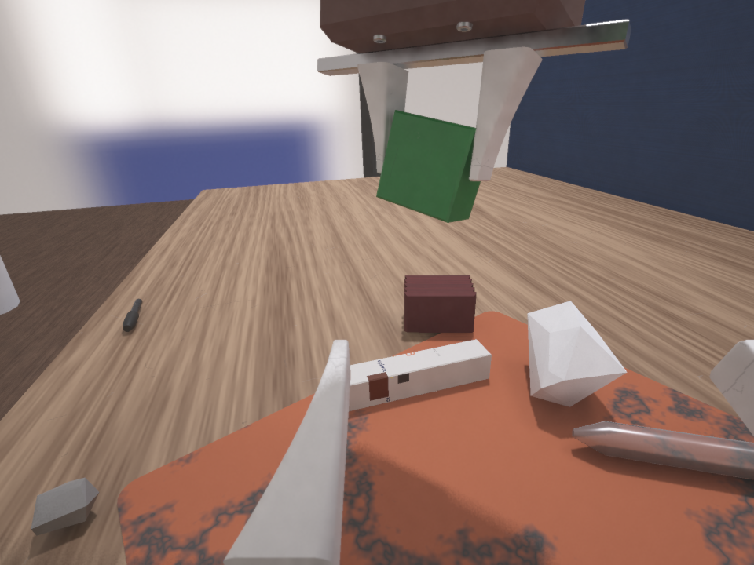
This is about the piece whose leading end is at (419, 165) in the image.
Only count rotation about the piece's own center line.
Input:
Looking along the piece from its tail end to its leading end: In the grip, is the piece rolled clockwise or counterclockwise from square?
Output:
Counterclockwise
